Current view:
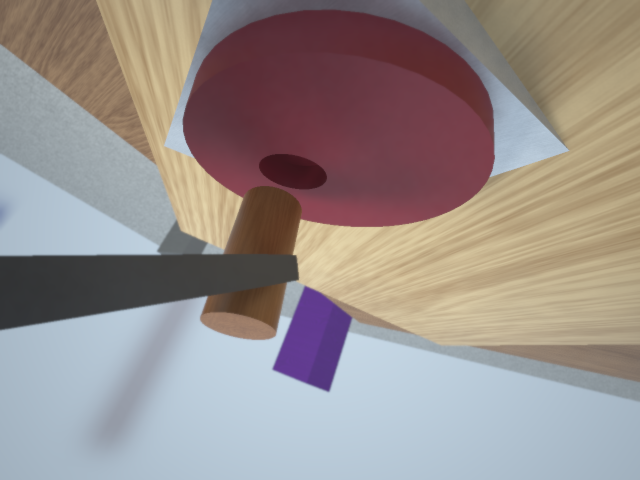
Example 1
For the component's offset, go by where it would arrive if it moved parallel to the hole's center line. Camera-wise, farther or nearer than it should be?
Farther

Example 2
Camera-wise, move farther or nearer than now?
Nearer

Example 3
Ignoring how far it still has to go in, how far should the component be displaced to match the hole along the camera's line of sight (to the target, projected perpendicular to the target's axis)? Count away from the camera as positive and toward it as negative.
-10.7 mm

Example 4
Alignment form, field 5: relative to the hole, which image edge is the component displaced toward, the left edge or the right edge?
Left edge

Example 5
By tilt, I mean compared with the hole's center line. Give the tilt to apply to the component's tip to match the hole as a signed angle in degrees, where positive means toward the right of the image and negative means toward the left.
-2.9°

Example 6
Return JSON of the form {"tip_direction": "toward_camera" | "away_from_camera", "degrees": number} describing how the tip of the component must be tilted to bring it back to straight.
{"tip_direction": "toward_camera", "degrees": 17.4}

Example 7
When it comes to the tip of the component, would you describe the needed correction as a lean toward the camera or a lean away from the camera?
Toward
